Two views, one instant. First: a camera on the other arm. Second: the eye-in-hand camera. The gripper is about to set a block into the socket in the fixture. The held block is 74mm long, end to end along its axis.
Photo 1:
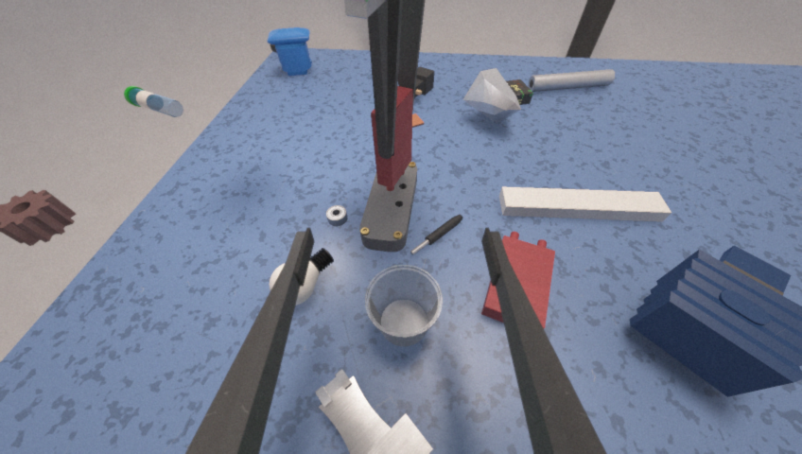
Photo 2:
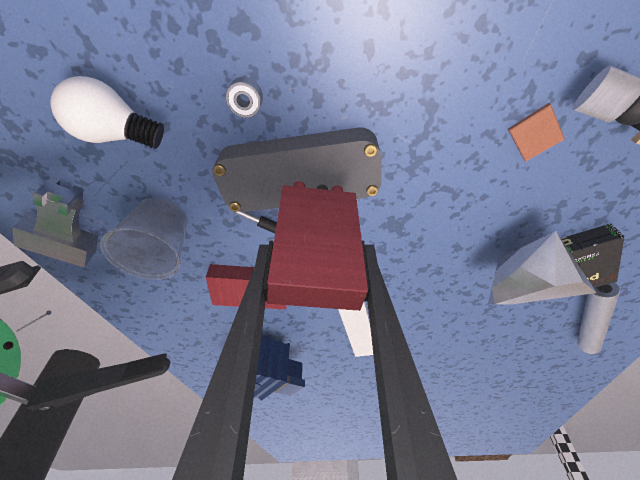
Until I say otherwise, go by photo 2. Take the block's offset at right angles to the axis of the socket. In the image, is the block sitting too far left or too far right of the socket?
Right
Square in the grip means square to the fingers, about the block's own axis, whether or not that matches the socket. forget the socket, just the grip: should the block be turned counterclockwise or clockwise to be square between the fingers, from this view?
counterclockwise
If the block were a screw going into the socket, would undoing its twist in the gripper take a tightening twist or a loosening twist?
It would take a loosening twist of 7.2 degrees.
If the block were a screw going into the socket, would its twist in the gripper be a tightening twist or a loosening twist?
It would be a tightening twist of 7.2 degrees.
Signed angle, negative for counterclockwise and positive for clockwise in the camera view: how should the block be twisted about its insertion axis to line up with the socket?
-15.7°
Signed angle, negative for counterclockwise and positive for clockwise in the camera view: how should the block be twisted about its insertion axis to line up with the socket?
-15.7°
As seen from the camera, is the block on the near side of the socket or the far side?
near
